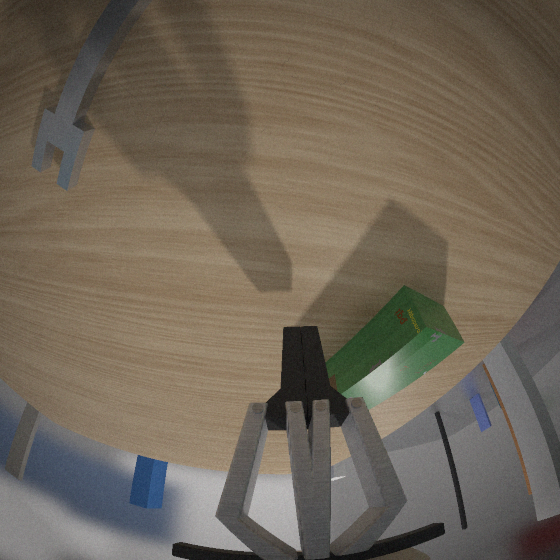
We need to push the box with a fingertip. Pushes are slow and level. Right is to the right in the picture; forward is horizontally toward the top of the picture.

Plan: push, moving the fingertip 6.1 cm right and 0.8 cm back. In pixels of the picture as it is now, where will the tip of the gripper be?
(396, 340)

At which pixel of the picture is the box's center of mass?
(386, 359)

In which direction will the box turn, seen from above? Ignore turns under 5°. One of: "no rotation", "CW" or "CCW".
CW

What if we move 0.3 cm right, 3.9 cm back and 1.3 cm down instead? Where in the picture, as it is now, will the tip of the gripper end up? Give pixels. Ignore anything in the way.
(299, 356)

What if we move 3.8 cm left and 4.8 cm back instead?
(240, 379)

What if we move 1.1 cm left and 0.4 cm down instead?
(278, 331)
